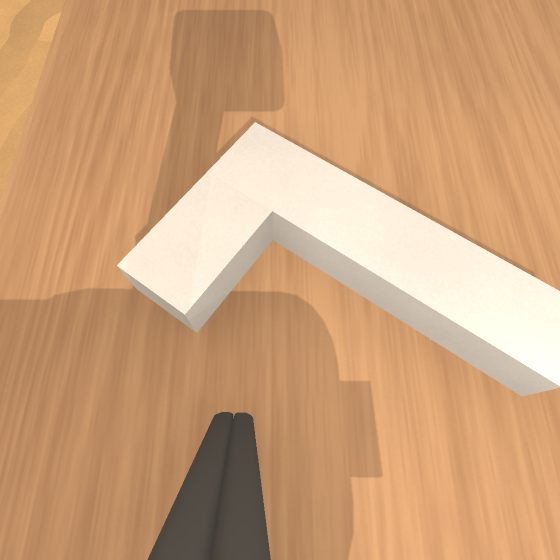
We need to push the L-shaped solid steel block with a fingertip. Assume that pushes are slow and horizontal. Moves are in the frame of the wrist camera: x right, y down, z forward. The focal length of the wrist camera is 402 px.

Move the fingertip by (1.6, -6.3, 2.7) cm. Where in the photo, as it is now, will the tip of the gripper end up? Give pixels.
(297, 182)

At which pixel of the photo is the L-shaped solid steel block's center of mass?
(333, 250)

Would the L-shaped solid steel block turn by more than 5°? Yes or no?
Yes

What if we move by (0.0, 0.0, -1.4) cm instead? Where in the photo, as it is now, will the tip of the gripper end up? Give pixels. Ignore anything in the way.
(226, 448)
